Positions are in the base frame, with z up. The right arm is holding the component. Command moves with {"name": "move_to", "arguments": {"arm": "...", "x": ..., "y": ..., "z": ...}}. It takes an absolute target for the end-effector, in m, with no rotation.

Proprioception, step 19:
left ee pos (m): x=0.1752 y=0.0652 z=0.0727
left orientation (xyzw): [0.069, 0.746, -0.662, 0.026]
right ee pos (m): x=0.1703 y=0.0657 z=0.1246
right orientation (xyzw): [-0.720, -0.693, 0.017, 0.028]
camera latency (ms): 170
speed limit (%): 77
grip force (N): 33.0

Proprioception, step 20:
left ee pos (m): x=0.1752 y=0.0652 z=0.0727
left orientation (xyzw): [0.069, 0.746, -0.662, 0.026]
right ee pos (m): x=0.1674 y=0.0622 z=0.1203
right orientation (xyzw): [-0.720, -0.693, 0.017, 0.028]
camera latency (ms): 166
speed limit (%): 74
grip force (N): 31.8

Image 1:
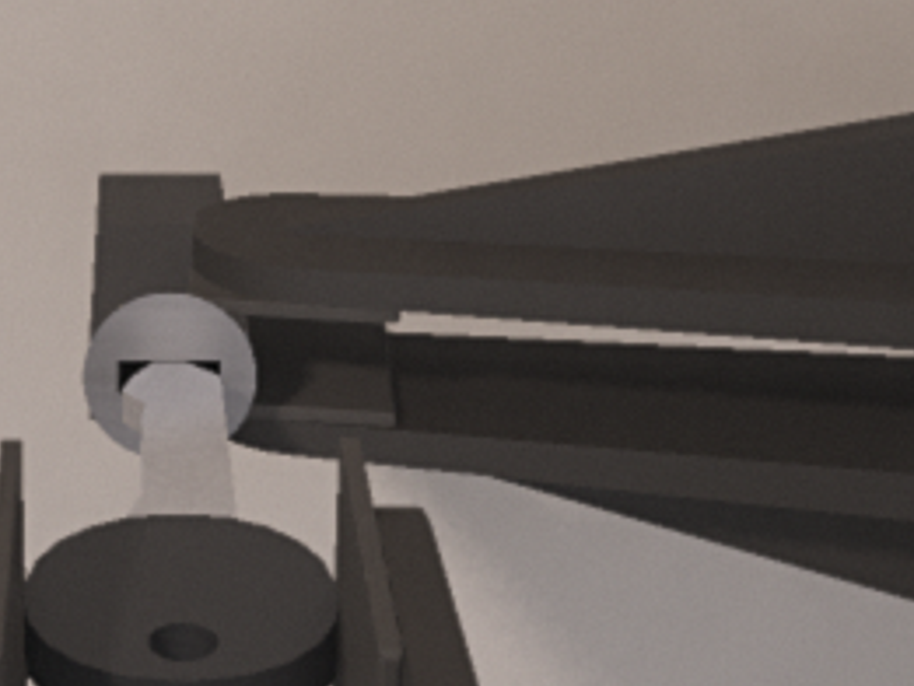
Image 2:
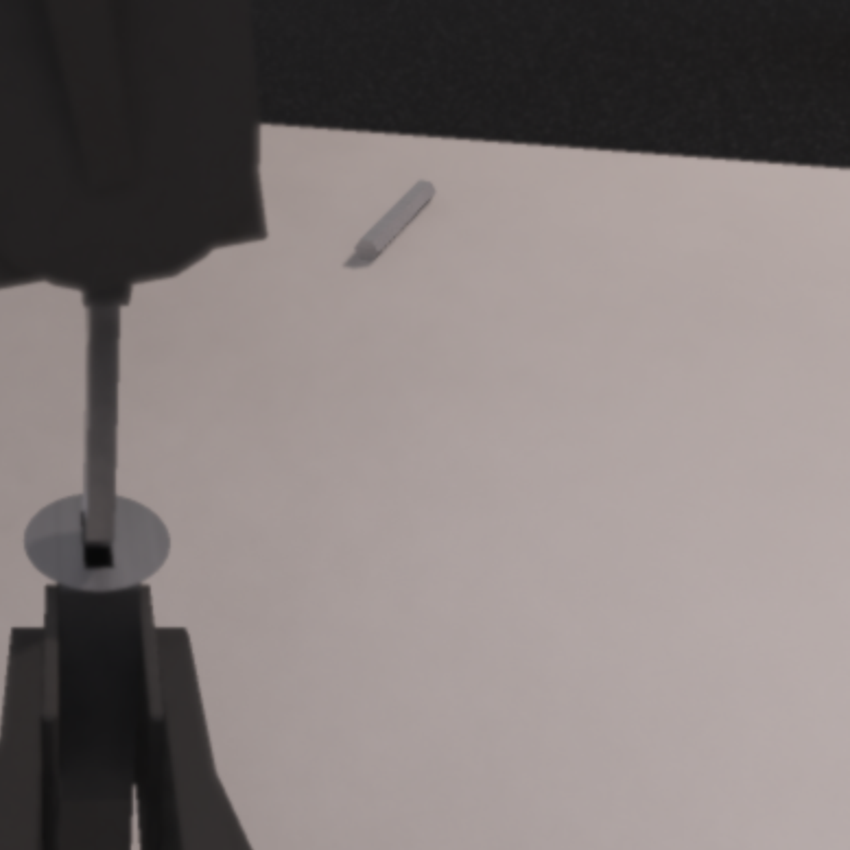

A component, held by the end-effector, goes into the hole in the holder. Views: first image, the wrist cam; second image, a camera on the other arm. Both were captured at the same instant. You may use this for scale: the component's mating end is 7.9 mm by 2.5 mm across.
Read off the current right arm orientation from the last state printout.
[-0.720, -0.693, 0.017, 0.028]
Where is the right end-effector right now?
x=0.1674 y=0.0622 z=0.1203
